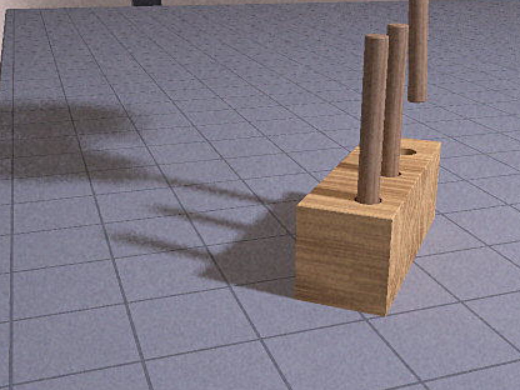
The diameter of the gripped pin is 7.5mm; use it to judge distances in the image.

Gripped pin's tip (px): [417, 101]
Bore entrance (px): [405, 151]
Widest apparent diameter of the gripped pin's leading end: 17 px
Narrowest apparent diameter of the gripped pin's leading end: 3 px
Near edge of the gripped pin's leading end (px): [417, 102]
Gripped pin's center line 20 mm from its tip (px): [417, 50]
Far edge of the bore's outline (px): [405, 148]
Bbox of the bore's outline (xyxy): [393, 148, 416, 155]
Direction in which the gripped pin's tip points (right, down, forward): [0.04, 0.94, 0.33]
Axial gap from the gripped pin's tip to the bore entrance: 21 mm
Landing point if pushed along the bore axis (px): [413, 152]
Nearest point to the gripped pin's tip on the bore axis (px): [408, 100]
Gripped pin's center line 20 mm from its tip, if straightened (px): [421, 50]
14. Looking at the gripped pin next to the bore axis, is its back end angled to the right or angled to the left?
Left
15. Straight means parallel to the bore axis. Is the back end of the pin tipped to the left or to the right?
left
